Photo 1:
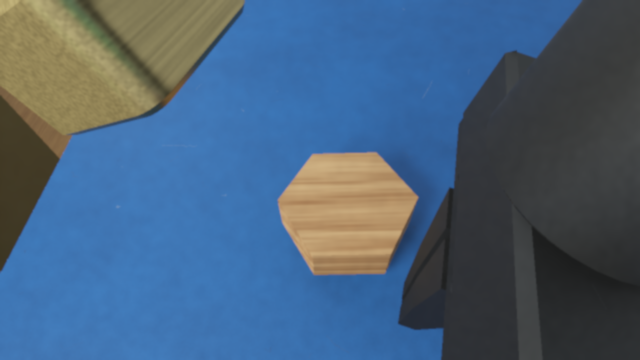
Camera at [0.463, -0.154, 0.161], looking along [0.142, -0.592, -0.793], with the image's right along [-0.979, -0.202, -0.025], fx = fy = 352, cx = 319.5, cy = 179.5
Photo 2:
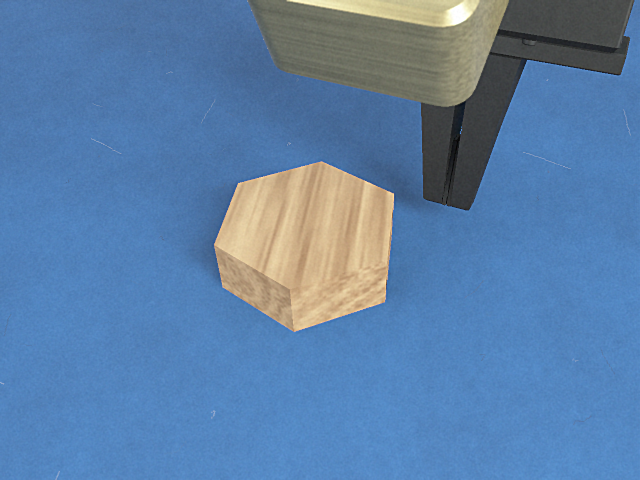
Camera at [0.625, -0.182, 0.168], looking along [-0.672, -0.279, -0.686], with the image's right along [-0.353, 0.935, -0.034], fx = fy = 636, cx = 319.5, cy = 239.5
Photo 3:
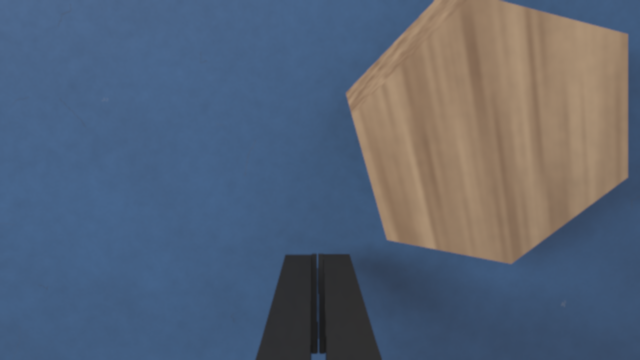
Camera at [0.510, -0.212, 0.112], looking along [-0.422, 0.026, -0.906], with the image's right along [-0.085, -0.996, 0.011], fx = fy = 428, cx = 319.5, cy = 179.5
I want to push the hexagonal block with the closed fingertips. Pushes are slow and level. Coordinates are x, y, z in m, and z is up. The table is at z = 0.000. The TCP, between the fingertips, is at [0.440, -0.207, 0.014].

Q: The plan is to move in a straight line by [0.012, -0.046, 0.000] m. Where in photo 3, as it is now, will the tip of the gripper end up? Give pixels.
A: [489, 210]

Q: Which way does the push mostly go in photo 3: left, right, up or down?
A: right

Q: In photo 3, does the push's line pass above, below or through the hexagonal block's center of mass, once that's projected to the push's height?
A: Below it

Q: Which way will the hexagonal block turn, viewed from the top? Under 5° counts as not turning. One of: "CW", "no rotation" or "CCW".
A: CCW

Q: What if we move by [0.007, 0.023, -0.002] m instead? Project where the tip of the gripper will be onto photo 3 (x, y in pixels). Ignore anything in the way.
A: [230, 241]

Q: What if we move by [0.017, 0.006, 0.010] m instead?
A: [287, 227]

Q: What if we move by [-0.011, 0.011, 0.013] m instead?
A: [279, 329]
